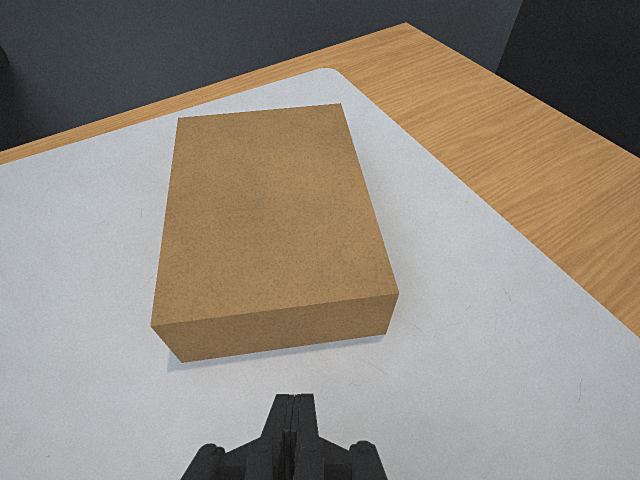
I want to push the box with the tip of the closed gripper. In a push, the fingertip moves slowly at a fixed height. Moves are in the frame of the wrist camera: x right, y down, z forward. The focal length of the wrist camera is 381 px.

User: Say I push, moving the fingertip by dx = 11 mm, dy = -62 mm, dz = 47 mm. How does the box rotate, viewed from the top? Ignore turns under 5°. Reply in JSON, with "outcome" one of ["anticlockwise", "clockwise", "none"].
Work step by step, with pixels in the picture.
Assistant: The push goes from (295, 418) to (322, 255).
In the picture, it goes mostly up.
The center of mass is at (272, 215). Projected to the push's height, it's at (269, 199).
The push's line passes right of the center of mass.
Pushing up, right of the center of mass, turns it counterclockwise.
Answer: {"outcome": "anticlockwise"}

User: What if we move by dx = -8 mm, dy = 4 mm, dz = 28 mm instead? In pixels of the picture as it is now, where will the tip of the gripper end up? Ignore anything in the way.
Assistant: (283, 398)

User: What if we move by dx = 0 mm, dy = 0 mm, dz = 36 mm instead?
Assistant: (300, 384)
